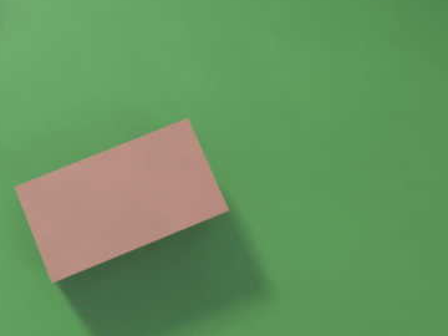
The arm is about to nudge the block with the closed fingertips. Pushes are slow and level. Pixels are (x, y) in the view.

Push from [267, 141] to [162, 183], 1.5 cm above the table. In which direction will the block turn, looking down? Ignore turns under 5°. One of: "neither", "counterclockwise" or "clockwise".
neither

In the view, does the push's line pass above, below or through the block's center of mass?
Through it

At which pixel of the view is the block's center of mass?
[118, 201]

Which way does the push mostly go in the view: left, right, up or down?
left
